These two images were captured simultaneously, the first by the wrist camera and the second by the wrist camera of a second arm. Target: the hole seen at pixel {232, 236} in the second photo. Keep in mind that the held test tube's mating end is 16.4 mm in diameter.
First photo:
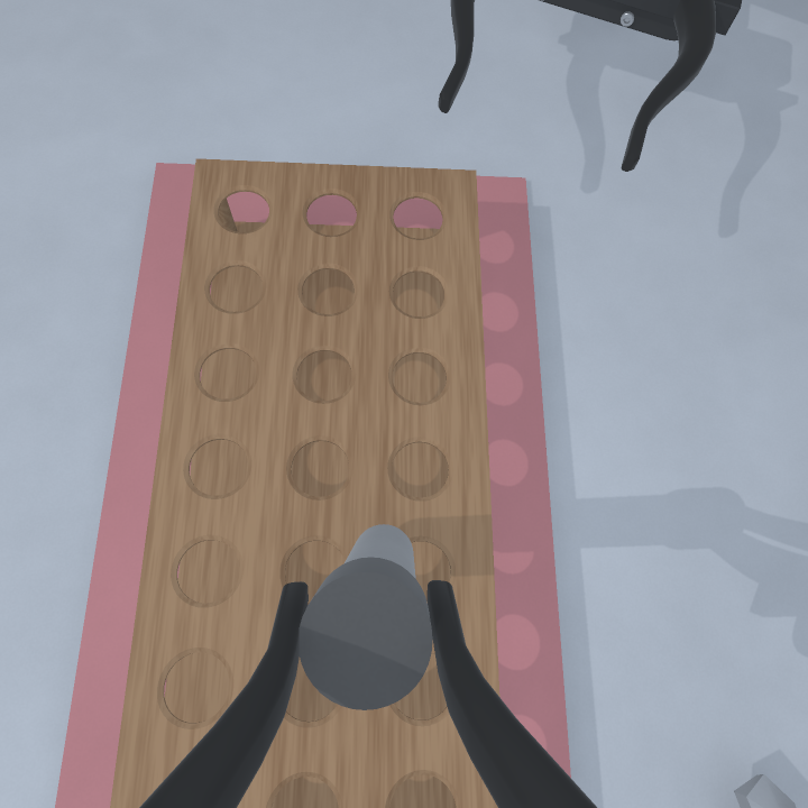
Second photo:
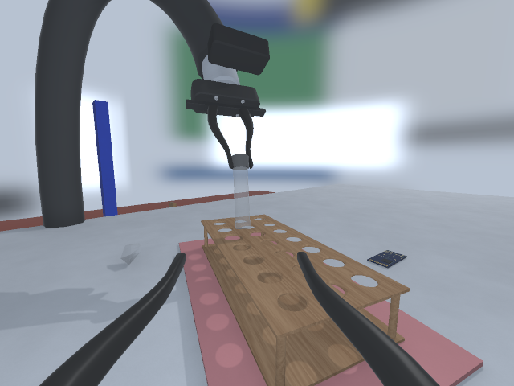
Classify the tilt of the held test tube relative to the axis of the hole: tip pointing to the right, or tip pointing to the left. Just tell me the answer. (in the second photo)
Right

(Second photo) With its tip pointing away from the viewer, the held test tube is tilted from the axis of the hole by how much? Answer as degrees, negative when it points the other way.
-15

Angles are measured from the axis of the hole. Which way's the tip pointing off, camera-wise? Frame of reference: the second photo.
Toward the camera.

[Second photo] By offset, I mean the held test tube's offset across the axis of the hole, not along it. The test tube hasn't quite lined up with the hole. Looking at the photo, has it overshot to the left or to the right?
It has overshot to the right.
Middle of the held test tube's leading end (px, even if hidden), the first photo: (383, 554)
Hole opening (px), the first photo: (421, 571)
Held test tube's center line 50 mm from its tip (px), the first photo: (375, 593)
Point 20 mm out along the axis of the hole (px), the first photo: (427, 564)
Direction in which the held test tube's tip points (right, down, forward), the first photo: [-0.01, 0.08, 1.00]
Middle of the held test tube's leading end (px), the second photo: (242, 228)
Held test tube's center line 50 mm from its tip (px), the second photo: (241, 184)
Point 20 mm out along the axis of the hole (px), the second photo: (232, 219)
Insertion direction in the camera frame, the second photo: [0.00, 0.99, 0.14]
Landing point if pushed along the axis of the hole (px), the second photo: (242, 236)
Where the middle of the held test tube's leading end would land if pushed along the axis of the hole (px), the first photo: (382, 557)

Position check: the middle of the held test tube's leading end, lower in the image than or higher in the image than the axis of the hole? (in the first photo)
Higher

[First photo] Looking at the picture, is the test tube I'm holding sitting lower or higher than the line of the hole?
higher
